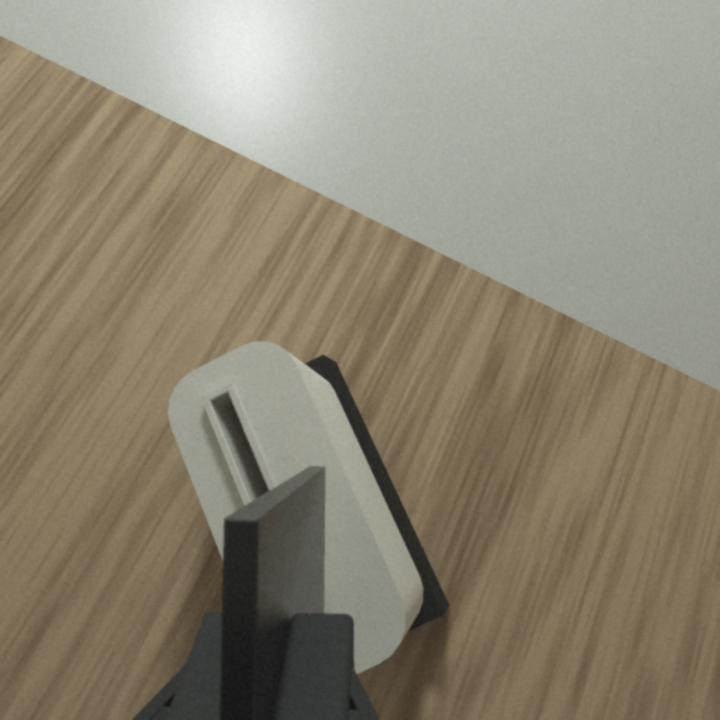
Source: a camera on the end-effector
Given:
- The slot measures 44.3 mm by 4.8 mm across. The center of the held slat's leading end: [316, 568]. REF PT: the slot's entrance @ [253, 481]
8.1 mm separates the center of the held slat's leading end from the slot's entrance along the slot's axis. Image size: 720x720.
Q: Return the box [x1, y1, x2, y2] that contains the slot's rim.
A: [209, 392, 300, 576]

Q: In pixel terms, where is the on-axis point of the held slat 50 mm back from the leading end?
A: [284, 642]

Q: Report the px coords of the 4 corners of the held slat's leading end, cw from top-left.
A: [309, 466], [325, 466], [323, 674], [307, 673]

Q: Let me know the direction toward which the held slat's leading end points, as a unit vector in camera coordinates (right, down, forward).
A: [0.03, 0.09, 1.00]

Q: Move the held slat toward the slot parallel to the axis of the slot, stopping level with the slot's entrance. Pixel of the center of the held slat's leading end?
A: [325, 565]

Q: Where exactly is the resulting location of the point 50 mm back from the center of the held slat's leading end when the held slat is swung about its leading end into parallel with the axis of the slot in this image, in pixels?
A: [233, 602]

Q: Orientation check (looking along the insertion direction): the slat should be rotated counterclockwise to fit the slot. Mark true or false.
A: True

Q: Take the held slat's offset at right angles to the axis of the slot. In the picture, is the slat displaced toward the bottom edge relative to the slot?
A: Yes

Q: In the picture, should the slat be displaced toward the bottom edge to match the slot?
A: No

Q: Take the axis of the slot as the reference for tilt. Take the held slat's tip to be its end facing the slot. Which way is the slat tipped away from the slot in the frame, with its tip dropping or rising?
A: rising

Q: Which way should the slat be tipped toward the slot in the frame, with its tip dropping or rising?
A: dropping

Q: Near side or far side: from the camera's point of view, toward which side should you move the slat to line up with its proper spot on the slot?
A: Far side

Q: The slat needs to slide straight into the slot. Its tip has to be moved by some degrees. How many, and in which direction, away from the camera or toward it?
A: 8 degrees, toward the camera.

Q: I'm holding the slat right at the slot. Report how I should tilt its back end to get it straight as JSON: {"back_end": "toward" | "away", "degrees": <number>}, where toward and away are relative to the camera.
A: {"back_end": "away", "degrees": 8}

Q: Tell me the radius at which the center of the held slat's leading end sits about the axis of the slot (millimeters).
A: 25.2 mm
